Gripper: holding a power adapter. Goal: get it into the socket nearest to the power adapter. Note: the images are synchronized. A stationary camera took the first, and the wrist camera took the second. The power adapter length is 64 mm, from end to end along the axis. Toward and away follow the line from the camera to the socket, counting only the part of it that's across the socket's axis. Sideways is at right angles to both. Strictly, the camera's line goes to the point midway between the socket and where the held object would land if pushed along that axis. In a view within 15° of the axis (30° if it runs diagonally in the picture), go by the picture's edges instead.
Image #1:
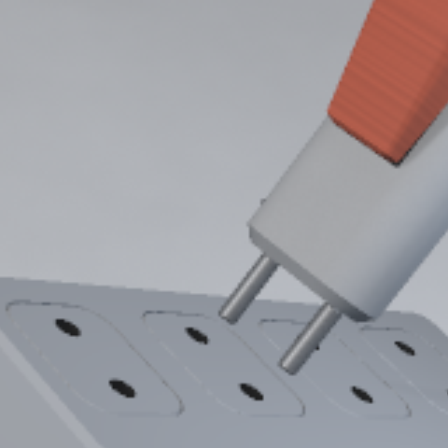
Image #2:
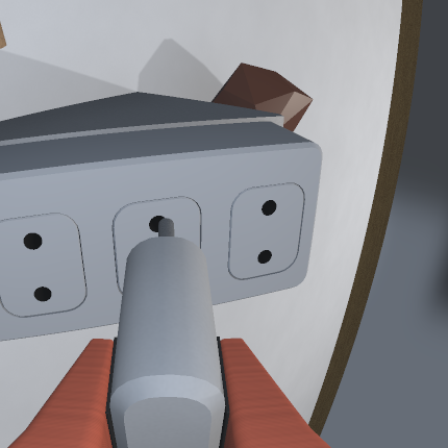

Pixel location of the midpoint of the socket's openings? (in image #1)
(223,363)
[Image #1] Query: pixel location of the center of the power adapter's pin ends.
(255,344)
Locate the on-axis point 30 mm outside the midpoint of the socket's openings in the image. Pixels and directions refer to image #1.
(299,242)
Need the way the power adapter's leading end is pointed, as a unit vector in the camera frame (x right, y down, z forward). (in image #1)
[-0.57, 0.77, 0.27]
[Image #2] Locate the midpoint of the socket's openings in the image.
(158,250)
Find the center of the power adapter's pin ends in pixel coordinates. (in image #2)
(166,251)
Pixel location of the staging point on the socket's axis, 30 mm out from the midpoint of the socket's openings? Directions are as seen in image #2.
(188,305)
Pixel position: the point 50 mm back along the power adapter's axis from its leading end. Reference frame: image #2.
(167,385)
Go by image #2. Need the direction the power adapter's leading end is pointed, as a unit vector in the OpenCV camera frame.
[-0.03, -0.47, 0.88]
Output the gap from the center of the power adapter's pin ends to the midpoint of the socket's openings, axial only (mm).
8.0 mm
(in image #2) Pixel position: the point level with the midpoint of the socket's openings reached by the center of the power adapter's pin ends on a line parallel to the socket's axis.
(159,239)
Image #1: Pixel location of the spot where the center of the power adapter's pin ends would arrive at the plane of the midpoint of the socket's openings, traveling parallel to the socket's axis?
(235,375)
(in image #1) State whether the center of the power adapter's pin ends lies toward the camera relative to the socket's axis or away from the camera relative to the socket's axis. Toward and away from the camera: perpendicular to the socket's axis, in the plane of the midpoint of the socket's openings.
Toward
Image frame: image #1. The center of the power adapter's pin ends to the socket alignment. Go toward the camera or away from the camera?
Away
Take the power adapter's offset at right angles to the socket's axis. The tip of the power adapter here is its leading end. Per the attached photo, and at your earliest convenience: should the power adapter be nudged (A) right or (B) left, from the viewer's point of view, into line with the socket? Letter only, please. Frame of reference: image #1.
B
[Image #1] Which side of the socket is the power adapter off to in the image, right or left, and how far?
Right, 3.3 mm
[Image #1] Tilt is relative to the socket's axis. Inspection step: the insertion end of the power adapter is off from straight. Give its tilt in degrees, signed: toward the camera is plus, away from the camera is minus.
16°
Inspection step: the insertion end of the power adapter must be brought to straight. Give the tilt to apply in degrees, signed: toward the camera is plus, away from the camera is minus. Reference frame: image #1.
-16°
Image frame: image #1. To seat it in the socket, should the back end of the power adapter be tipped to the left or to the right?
left
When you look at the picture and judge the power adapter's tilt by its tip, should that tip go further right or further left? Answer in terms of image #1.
The tip should go further right.
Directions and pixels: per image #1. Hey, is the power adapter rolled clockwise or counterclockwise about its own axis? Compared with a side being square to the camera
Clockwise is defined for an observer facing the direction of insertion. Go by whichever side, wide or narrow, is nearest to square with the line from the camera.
Clockwise
